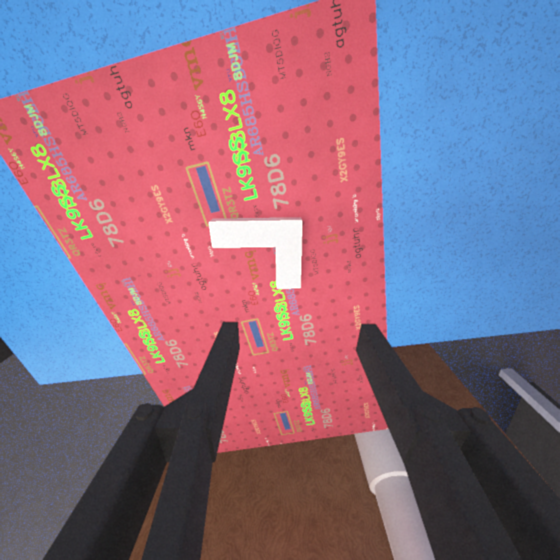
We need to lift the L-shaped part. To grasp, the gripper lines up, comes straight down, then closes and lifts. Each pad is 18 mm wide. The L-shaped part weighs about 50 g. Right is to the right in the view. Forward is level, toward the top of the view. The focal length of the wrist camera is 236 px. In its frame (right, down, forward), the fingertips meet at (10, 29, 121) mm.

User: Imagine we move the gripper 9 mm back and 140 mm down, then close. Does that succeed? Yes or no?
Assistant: Yes

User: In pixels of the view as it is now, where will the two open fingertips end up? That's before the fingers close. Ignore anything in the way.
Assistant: (259, 257) and (316, 258)

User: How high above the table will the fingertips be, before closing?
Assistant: 7 mm

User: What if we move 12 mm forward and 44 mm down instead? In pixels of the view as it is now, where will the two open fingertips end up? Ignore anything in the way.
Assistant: (247, 277) and (340, 279)

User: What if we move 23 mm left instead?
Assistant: (194, 336) and (314, 338)

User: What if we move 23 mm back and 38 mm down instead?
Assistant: (250, 326) and (336, 328)

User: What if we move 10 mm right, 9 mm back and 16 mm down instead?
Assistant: (261, 330) and (365, 332)
